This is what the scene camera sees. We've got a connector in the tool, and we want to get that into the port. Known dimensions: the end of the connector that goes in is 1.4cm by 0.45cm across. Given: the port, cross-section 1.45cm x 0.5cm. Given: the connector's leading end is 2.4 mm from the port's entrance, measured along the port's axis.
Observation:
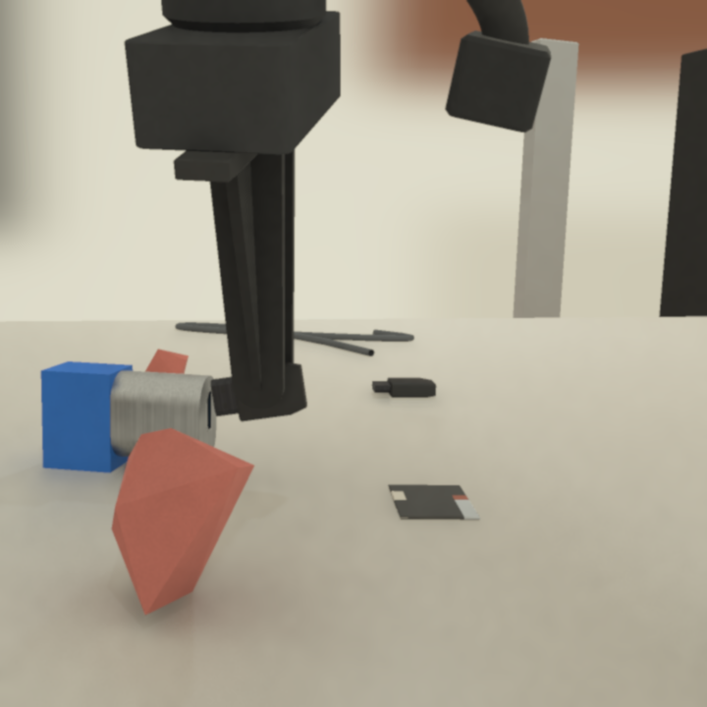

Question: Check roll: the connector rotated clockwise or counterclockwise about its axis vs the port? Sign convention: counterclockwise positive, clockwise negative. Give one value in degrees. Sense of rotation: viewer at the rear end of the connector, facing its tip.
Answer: -2
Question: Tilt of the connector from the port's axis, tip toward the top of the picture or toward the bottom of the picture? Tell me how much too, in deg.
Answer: down, 11 deg
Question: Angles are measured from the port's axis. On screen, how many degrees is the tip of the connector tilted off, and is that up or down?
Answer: 11°, down
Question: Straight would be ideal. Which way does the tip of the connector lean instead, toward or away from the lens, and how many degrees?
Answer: Toward the lens, 4°
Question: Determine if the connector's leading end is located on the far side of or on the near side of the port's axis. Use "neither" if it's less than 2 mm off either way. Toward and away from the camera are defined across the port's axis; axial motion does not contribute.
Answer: near side
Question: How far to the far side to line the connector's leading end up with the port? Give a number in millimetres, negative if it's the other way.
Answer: 3
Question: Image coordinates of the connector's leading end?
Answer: (213, 398)
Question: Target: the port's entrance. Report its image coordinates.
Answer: (209, 410)
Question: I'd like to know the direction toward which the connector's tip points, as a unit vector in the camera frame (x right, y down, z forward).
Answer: [-0.99, 0.14, 0.05]
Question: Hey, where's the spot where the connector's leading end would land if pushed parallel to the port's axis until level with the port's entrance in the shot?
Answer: (207, 397)
